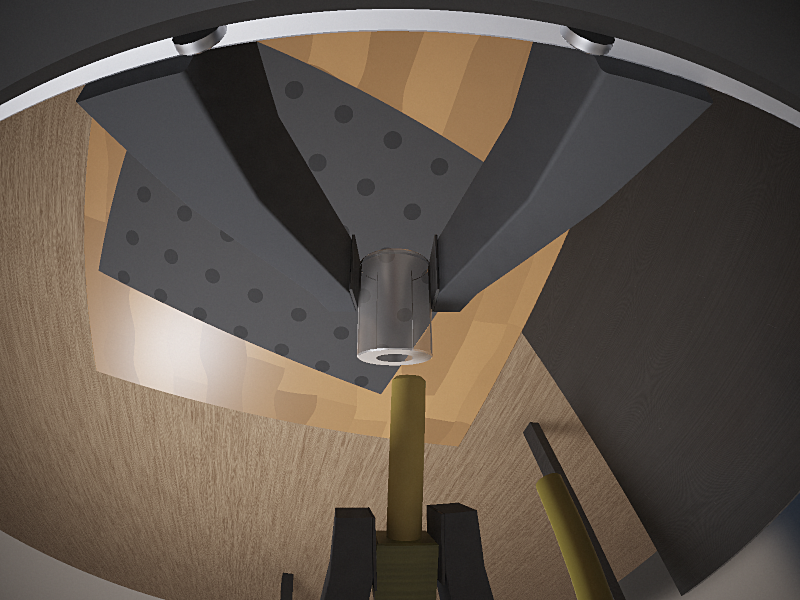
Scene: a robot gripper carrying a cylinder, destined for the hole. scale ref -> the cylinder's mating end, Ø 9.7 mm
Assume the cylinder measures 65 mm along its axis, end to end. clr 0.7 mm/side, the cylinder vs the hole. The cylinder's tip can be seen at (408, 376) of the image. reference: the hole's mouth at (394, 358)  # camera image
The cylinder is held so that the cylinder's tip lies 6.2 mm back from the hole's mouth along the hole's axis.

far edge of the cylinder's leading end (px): (408, 378)
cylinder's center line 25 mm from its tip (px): (406, 464)
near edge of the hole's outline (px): (394, 353)
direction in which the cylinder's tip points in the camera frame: [0.03, -0.94, 0.35]
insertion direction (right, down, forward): [-0.01, -0.93, 0.36]
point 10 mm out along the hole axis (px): (395, 391)
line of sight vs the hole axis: 77.6 degrees
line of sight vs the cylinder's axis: 80.7 degrees
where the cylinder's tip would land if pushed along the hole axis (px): (408, 355)
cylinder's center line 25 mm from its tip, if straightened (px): (409, 464)

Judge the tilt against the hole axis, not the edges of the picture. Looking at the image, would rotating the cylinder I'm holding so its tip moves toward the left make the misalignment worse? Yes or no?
No

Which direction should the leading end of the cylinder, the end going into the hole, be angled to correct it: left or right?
left

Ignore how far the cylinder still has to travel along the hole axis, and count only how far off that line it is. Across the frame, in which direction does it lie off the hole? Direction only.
right

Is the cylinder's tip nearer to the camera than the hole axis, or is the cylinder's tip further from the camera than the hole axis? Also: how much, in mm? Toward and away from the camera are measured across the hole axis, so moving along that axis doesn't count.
3.0 mm nearer

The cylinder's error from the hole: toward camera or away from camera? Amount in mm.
Toward camera, 3.0 mm.
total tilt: 2.3 degrees
